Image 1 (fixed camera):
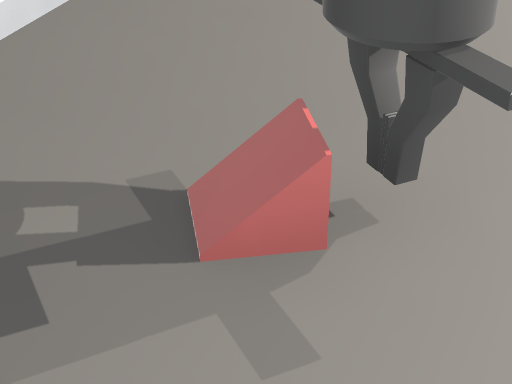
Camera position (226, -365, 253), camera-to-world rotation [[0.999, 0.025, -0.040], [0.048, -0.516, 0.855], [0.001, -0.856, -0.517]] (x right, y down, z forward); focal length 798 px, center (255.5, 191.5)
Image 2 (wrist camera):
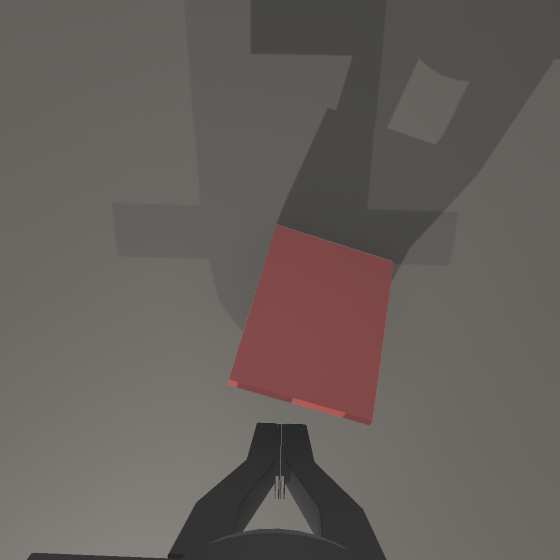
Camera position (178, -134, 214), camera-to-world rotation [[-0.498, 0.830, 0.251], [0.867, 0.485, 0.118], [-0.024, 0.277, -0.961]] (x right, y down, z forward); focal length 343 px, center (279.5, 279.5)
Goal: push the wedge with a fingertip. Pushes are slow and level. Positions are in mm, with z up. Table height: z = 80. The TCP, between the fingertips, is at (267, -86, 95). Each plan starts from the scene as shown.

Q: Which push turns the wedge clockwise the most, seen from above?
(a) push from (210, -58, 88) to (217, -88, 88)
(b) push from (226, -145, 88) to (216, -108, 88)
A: (b)

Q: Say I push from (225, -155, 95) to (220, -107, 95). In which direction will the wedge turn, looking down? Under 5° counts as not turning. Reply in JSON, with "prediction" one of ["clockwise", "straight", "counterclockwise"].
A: {"prediction": "straight"}

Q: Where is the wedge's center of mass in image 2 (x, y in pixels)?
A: (311, 325)

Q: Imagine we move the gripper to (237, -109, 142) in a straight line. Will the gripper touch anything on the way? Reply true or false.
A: false

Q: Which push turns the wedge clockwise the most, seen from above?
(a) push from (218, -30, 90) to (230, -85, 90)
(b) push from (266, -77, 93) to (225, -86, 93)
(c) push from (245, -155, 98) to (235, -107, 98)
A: (a)
